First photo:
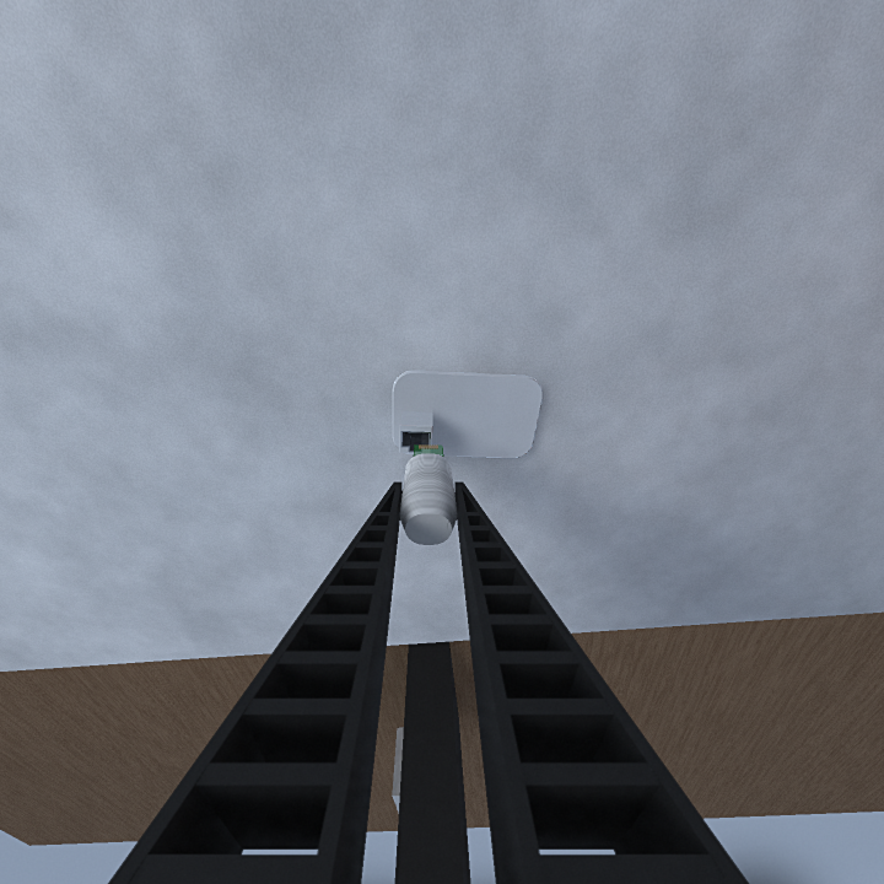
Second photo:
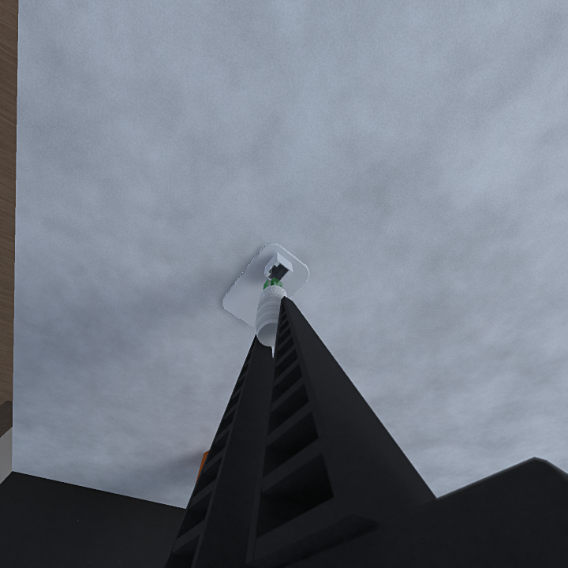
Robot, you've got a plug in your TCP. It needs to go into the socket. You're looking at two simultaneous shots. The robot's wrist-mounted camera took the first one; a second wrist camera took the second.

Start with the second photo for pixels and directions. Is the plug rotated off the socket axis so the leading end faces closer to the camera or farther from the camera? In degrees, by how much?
0°
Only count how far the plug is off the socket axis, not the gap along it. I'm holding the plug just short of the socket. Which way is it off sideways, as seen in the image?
Left.
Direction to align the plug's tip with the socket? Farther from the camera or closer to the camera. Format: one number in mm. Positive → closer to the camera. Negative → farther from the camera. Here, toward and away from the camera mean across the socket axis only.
+4.3
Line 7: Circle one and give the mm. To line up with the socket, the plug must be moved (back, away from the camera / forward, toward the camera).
Forward, toward the camera, 4.3 mm
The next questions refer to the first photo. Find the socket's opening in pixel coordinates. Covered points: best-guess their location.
(415, 439)
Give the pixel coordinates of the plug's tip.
(428, 451)
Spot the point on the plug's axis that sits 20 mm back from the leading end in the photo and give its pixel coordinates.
(428, 477)
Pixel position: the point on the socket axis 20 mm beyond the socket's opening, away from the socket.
(413, 461)
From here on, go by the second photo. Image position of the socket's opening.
(278, 273)
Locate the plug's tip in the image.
(273, 286)
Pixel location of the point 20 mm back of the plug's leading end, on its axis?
(272, 302)
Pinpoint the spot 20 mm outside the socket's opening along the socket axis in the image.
(279, 286)
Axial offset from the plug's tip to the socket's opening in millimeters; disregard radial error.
10.6 mm
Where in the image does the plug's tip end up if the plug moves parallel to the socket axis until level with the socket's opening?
(273, 279)
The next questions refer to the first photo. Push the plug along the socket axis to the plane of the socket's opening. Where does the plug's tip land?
(428, 440)
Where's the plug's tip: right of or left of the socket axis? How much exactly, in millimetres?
5.7 mm right
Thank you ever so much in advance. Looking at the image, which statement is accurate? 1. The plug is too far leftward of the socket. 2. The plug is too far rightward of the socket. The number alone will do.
2
